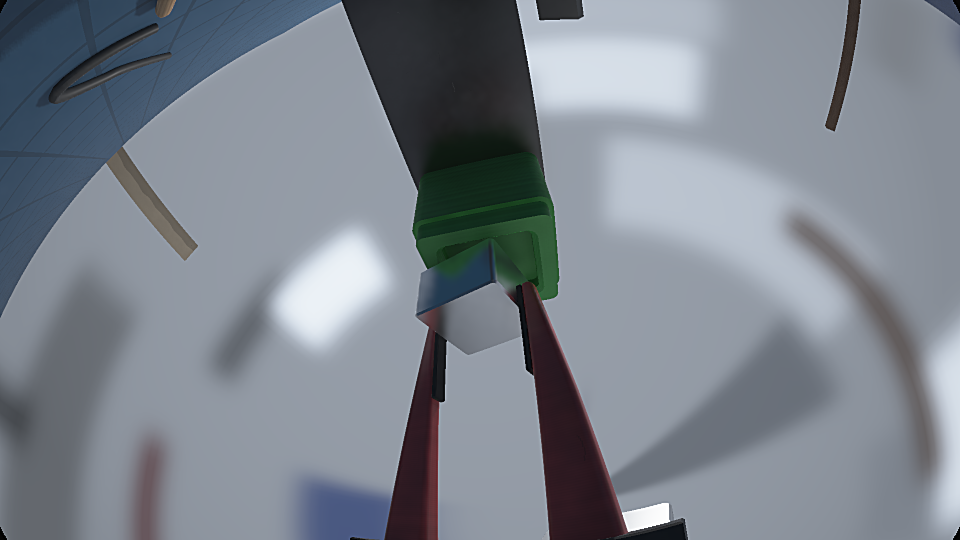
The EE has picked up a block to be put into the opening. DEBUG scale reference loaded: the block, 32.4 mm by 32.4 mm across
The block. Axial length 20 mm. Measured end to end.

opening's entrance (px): (494, 272)
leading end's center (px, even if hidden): (478, 280)
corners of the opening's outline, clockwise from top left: (440, 251), (531, 233), (540, 290), (463, 303)
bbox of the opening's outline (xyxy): [440, 233, 540, 303]
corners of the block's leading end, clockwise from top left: (421, 273), (491, 237), (532, 287), (467, 314)
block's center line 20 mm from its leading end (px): (479, 323)
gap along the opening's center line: 3.2 mm
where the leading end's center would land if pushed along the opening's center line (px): (477, 274)
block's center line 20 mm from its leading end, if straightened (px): (480, 324)
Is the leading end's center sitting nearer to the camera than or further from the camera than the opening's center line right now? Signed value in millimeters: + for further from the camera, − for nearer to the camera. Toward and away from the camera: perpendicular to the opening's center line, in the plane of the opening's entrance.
0.3
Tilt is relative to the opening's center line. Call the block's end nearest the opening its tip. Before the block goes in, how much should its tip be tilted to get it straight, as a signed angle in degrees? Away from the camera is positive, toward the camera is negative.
-3°
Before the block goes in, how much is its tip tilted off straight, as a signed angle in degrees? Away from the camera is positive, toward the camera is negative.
+3°
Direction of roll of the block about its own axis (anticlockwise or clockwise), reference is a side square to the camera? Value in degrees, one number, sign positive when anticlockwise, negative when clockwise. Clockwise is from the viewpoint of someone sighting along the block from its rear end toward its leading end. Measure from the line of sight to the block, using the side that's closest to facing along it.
32
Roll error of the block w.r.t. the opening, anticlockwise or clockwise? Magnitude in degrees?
anticlockwise, 20 deg
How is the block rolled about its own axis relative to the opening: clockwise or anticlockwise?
anticlockwise
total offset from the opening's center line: 6.5 mm
